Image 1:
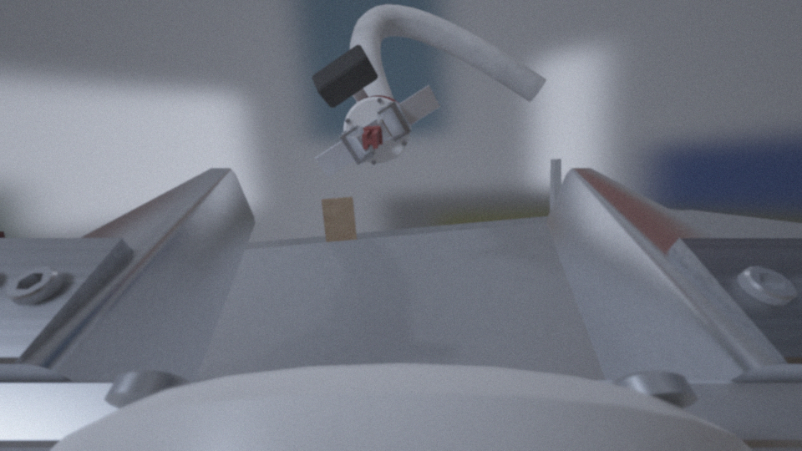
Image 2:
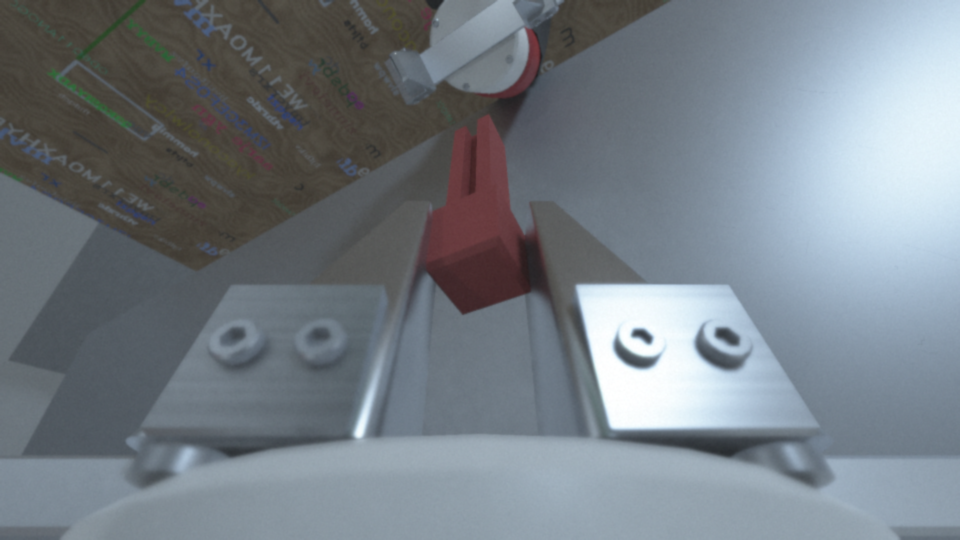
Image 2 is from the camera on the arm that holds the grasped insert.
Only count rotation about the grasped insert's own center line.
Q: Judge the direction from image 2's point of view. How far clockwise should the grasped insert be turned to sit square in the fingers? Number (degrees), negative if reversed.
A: 27
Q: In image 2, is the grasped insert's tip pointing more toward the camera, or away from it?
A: away
